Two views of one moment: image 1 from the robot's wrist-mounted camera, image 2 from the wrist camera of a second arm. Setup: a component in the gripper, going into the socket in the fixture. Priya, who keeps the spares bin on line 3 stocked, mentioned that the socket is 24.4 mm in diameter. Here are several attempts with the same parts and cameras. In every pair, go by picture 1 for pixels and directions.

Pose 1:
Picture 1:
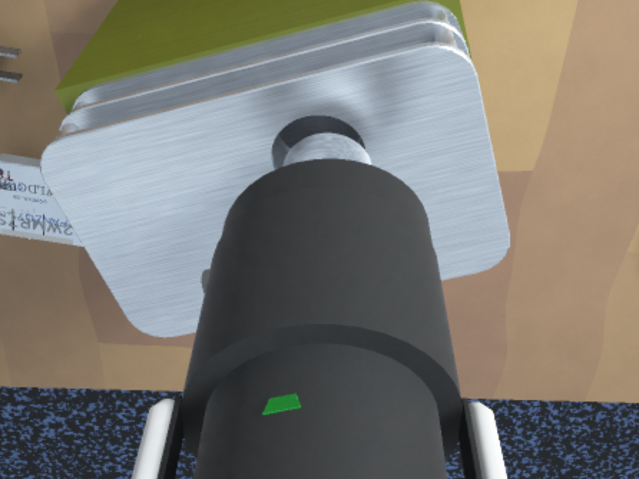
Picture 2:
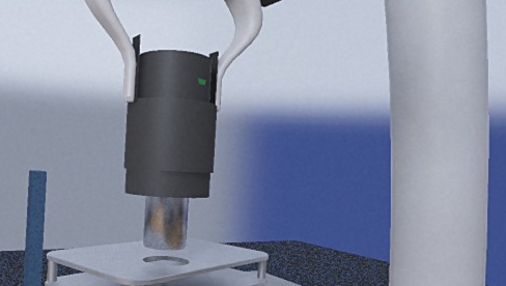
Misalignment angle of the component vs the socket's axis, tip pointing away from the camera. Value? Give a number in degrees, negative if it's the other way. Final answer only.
0
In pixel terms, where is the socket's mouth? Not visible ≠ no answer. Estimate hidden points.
(318, 156)
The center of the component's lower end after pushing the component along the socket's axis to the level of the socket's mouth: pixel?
(328, 151)

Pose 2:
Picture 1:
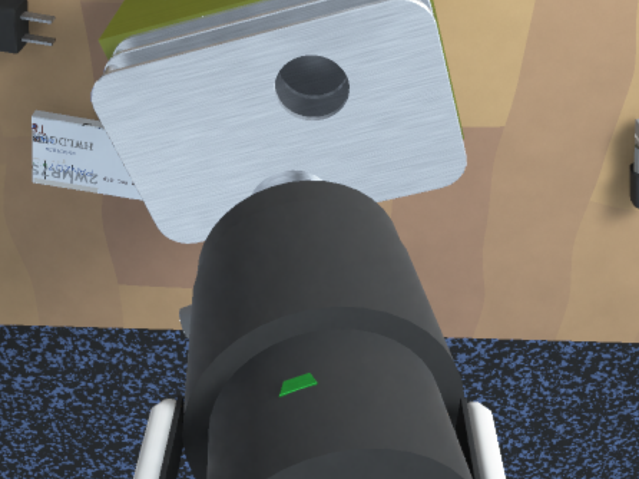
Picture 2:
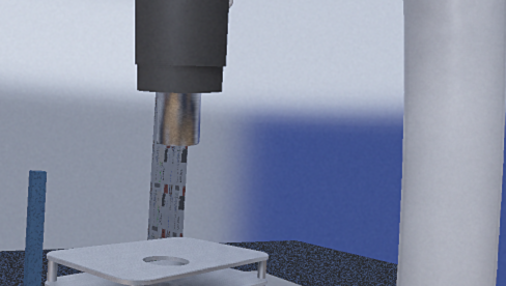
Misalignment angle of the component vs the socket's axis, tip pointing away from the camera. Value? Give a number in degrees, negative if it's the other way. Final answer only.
10
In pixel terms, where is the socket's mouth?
(312, 88)
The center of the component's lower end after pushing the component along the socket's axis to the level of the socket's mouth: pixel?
(301, 89)

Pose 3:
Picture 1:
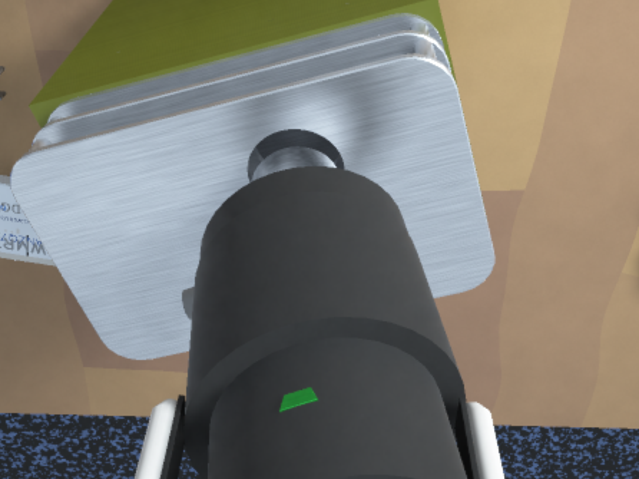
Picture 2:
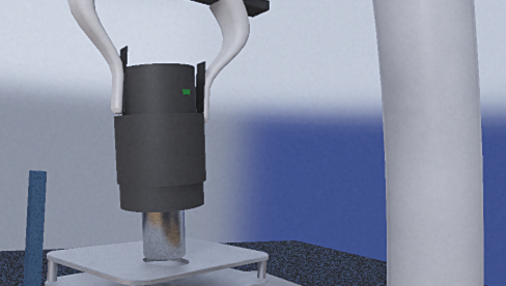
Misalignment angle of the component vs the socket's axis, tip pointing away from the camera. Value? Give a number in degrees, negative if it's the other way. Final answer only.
2
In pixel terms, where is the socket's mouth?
(296, 171)
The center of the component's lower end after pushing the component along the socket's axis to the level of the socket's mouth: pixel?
(296, 177)

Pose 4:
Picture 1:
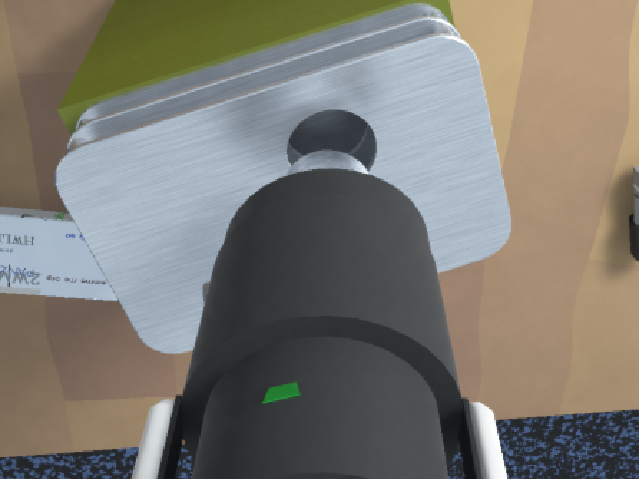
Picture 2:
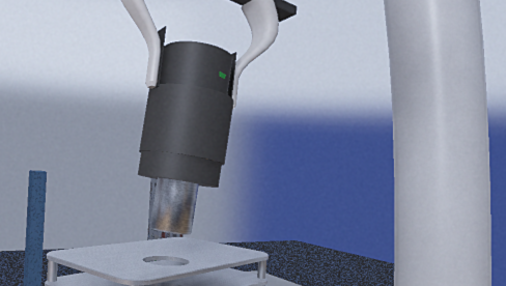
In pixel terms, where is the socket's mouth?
(332, 150)
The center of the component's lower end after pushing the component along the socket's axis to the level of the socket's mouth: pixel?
(321, 158)
